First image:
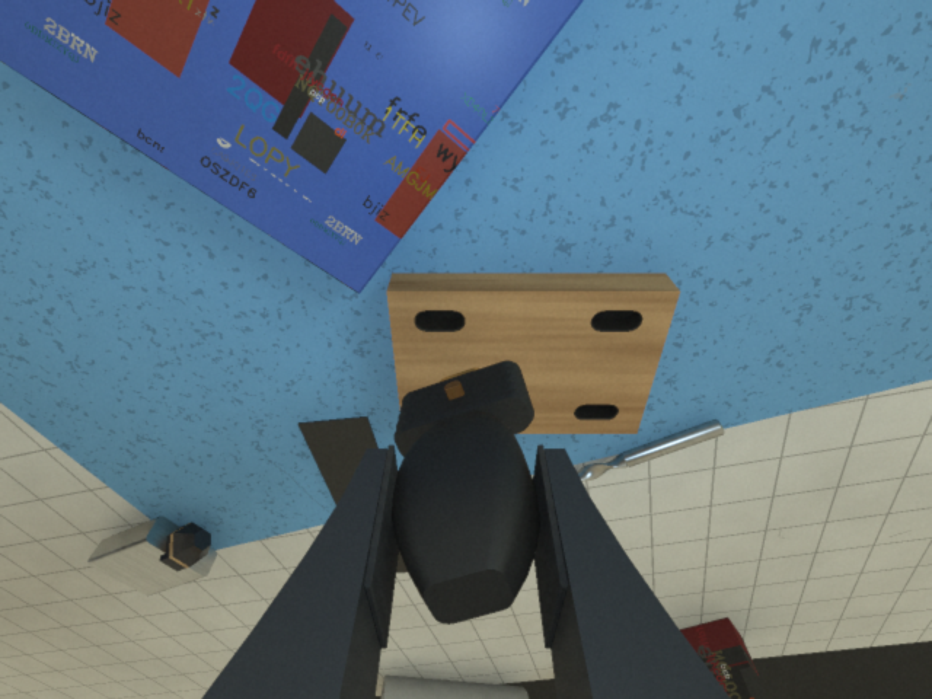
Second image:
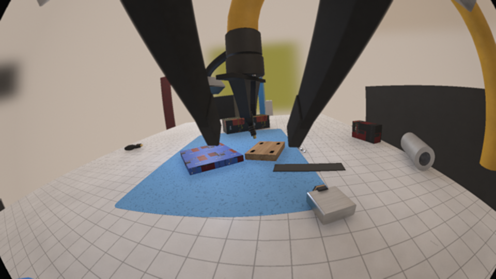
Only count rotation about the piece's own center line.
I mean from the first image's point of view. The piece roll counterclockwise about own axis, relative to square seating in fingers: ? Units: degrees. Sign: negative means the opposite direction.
19

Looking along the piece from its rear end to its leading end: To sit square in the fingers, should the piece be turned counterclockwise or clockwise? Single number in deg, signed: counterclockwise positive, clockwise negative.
-19

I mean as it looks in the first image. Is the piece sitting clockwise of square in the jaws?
no
